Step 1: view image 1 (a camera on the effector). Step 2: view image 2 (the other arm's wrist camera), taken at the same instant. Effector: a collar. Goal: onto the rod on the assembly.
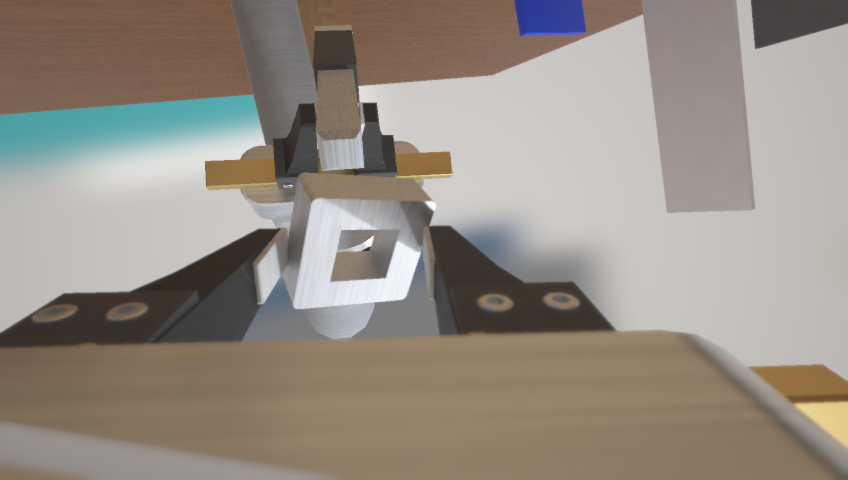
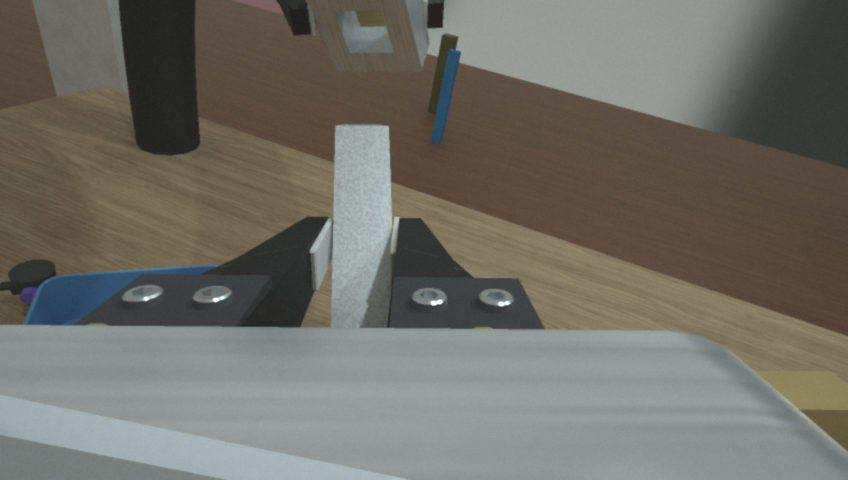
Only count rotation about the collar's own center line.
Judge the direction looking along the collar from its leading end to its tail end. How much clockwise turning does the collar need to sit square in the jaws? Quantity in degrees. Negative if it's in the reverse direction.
17
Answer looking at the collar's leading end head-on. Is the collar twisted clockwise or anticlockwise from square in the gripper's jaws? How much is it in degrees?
17° anticlockwise
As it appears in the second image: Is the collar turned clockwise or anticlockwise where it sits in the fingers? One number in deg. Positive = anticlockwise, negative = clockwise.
17
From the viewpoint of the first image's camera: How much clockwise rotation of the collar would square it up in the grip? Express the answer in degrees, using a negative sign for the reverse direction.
-17
